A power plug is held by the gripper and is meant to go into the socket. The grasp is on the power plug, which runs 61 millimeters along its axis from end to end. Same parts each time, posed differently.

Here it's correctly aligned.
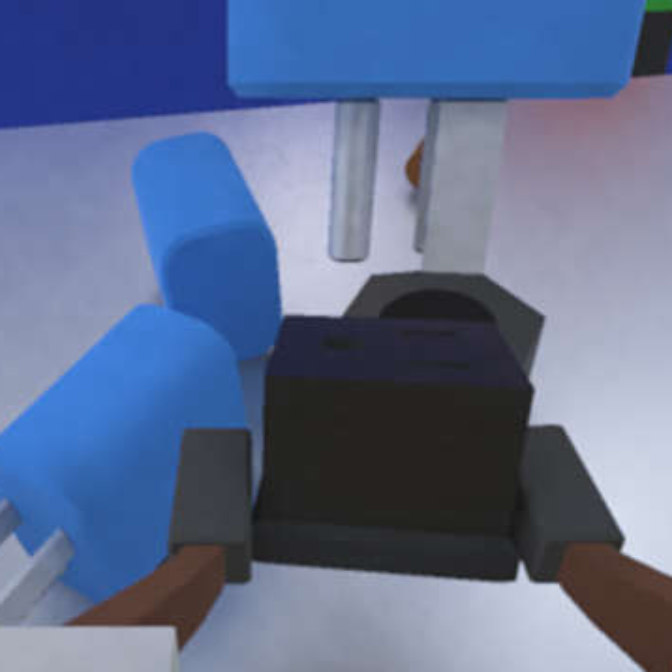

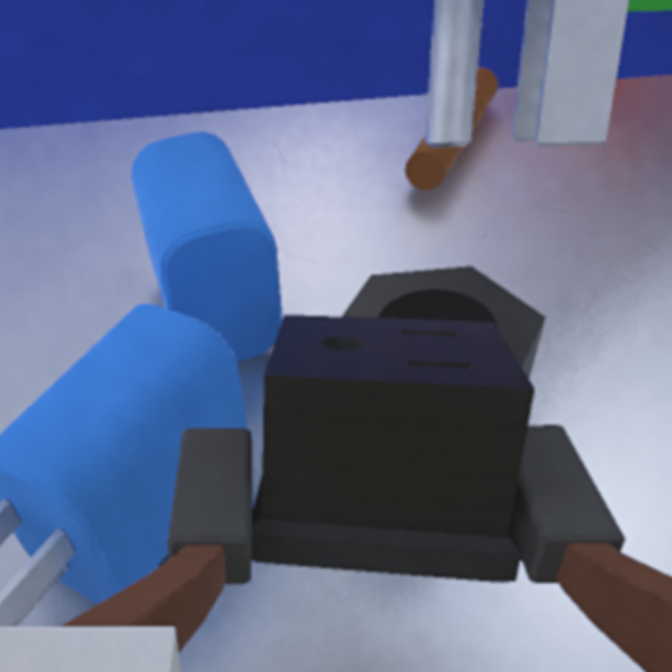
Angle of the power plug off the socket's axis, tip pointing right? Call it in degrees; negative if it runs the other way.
2

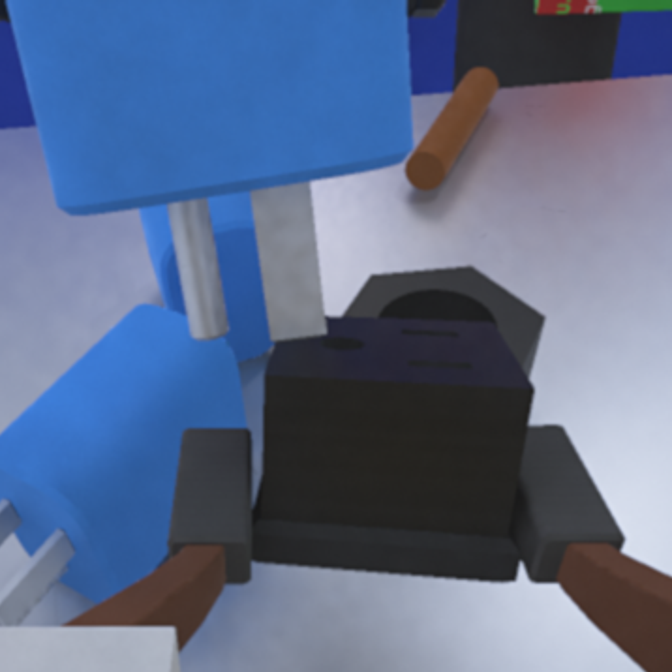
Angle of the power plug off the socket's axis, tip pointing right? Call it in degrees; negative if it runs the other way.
9

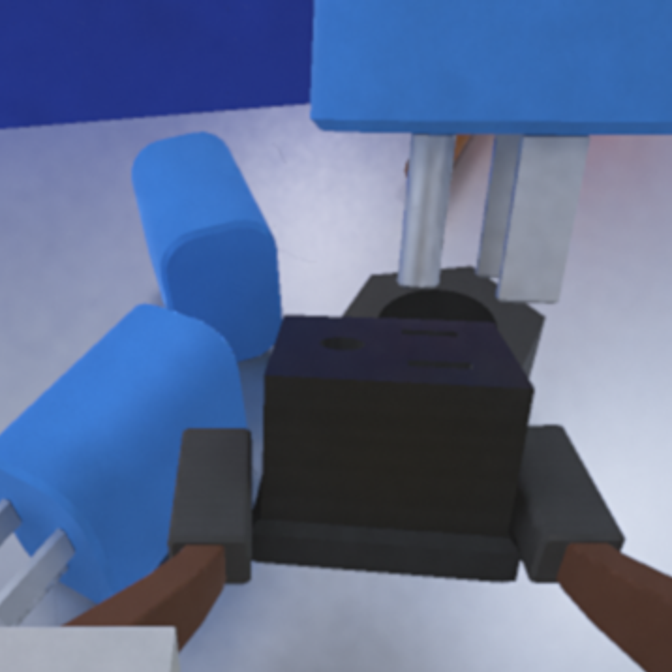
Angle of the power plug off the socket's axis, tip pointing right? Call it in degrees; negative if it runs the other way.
0

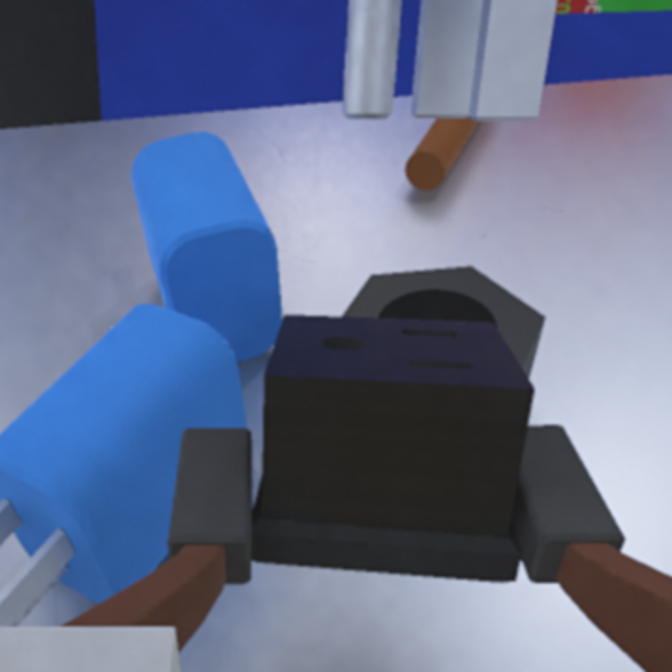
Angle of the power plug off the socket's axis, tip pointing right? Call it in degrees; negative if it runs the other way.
0

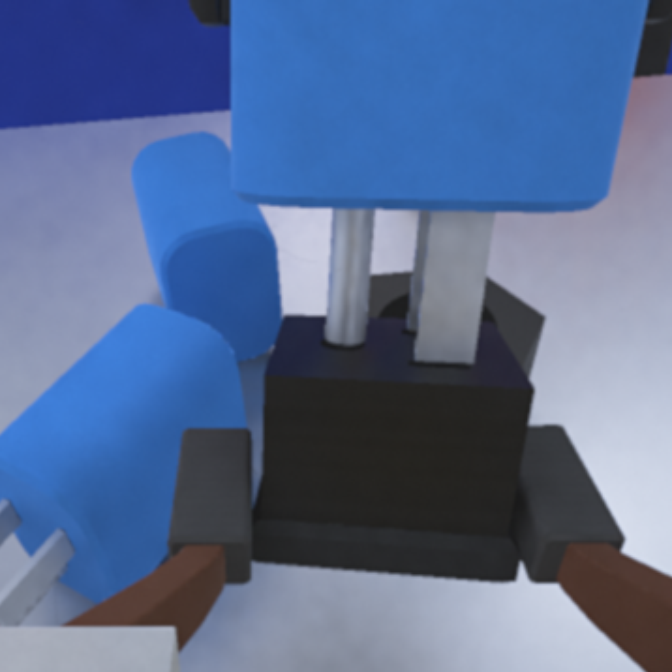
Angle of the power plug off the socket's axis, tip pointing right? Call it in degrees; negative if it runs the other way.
0

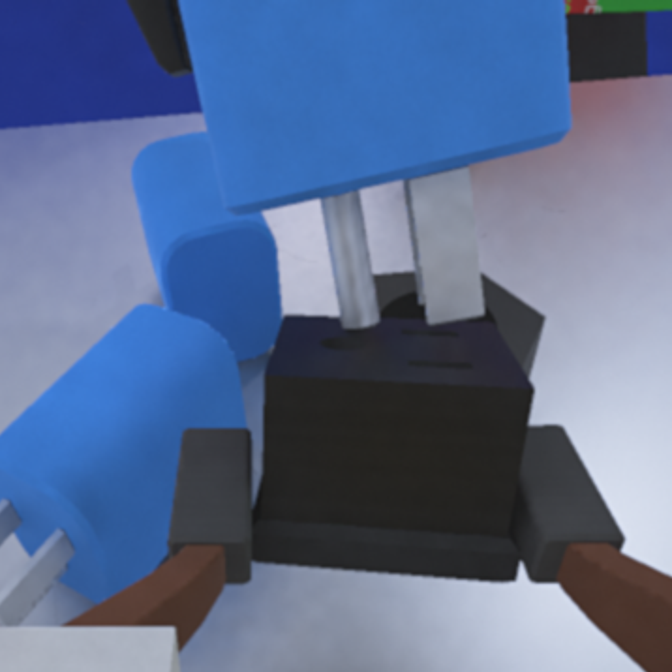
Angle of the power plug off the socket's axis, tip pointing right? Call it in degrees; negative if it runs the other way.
14

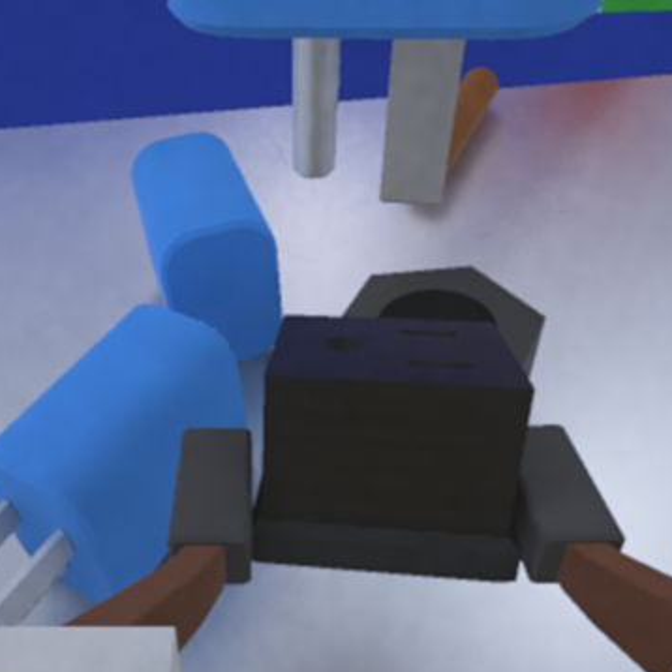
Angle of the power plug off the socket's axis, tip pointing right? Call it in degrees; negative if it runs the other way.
0
